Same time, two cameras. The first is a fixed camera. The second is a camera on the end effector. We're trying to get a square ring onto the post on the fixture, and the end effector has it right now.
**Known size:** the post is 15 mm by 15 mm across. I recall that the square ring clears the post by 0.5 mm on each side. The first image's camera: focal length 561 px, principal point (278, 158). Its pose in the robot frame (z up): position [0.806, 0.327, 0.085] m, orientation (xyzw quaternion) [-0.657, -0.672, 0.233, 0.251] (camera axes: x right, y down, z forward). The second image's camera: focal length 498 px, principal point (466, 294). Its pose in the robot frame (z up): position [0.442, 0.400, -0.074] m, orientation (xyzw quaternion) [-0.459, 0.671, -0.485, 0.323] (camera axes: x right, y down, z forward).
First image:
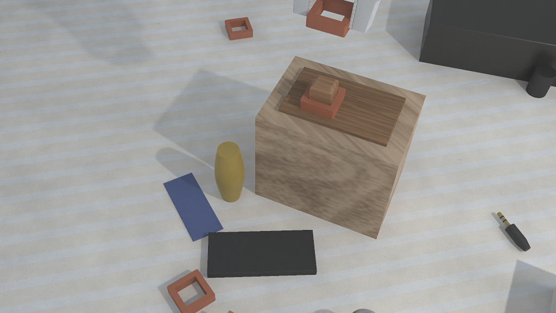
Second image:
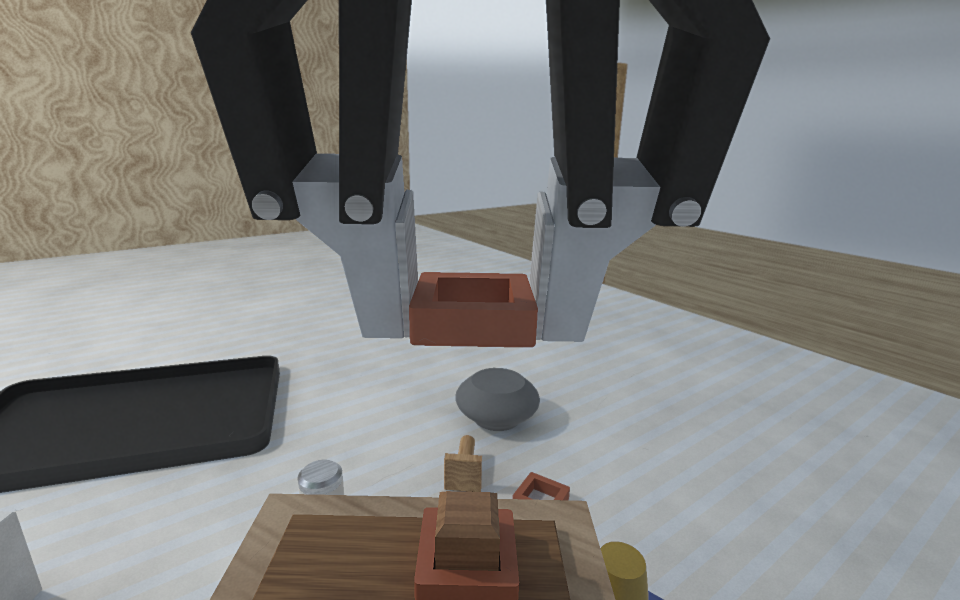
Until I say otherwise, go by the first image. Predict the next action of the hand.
It's lined up and straight, so guide it straight on.

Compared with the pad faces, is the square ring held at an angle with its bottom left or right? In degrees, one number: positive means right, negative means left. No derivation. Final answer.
0.0

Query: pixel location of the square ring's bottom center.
(331, 21)

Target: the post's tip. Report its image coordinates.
(324, 82)

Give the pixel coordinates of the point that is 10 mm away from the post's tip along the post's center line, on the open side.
(326, 70)

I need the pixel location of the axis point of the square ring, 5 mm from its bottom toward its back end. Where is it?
(332, 13)

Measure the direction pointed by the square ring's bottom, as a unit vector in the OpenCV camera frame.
[-0.03, 0.64, 0.76]

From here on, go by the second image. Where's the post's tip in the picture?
(468, 507)

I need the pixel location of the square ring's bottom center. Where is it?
(473, 323)

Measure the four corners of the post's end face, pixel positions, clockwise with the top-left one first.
(446, 491), (490, 492), (491, 525), (444, 523)

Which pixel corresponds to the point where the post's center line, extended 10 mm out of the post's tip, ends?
(468, 473)

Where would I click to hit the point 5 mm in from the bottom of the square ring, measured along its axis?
(473, 301)

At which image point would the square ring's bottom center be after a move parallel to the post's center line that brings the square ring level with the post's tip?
(469, 506)

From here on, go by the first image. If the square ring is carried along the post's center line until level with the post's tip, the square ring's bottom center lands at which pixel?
(324, 82)
